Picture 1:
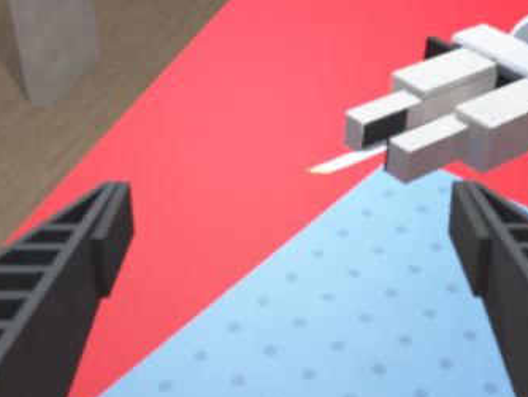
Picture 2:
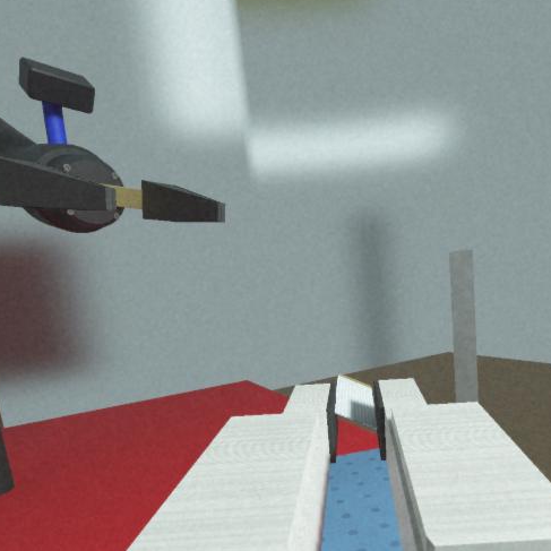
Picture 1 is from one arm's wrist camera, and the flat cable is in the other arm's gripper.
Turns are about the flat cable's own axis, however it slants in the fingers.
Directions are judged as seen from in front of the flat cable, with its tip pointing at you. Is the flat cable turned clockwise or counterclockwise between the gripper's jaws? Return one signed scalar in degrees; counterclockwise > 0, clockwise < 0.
26
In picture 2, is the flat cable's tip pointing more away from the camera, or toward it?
Away
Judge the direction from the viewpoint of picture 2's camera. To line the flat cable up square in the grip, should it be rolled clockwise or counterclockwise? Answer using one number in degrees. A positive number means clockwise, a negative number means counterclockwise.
-26
